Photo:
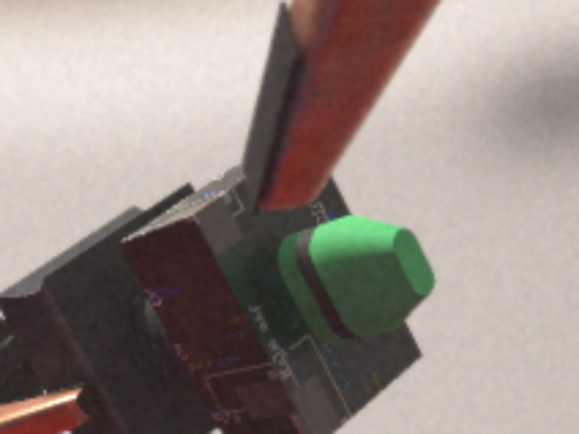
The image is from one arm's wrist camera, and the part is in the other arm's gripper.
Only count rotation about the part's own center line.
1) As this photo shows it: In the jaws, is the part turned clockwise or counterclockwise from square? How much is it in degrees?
Clockwise, 6.8 degrees
